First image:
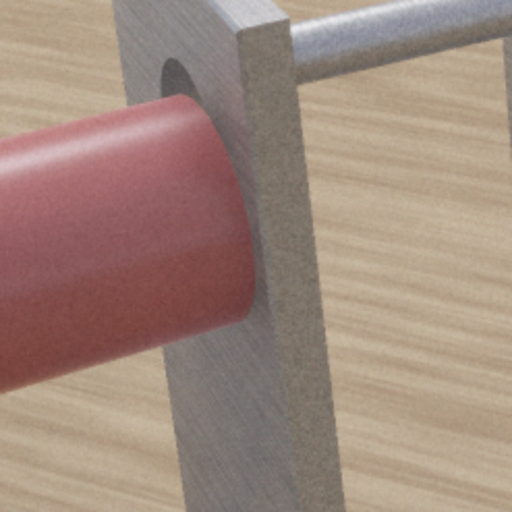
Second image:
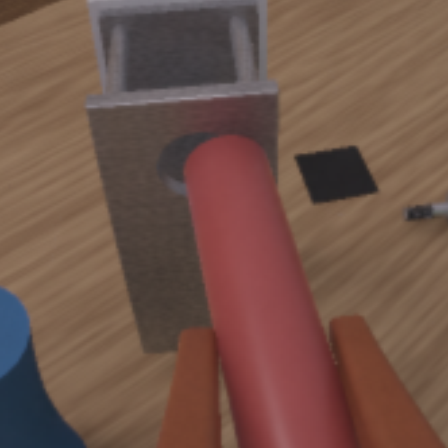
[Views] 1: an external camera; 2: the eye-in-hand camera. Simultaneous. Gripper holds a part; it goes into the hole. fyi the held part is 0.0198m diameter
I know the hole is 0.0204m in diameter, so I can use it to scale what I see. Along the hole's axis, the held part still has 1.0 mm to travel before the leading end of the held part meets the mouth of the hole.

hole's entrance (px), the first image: (196, 173)
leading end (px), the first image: (206, 209)
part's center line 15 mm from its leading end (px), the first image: (32, 257)
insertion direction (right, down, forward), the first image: [0.89, -0.22, 0.40]
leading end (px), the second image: (226, 168)
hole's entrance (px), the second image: (200, 166)
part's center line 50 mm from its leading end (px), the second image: (272, 344)
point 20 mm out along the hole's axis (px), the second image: (205, 229)
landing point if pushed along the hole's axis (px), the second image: (225, 165)
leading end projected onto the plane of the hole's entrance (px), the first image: (218, 206)

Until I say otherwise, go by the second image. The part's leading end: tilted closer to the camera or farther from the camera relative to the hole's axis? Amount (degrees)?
farther, 1°

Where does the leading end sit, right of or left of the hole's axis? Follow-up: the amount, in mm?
right, 6 mm

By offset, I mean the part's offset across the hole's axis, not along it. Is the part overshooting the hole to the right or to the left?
right

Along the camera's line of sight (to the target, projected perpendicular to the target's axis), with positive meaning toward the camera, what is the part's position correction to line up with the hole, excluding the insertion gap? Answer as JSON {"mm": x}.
{"mm": 1}

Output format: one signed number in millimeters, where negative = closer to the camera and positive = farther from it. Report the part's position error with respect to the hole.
1

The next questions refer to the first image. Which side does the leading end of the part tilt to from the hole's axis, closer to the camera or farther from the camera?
farther

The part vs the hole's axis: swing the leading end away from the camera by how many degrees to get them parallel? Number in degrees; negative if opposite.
-5
